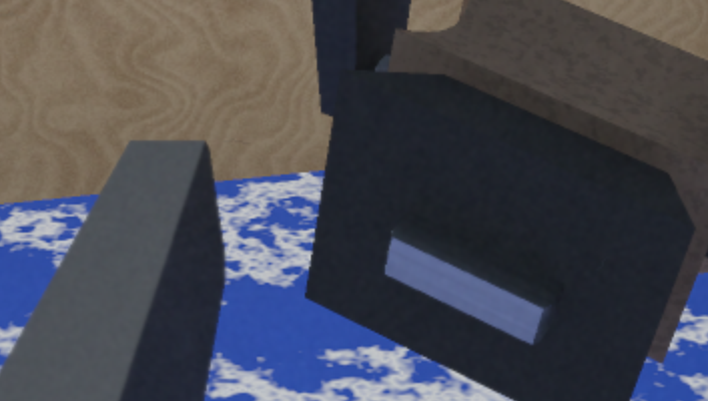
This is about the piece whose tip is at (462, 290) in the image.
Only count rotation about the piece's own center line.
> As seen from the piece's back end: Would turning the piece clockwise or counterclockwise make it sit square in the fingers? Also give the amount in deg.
5° clockwise
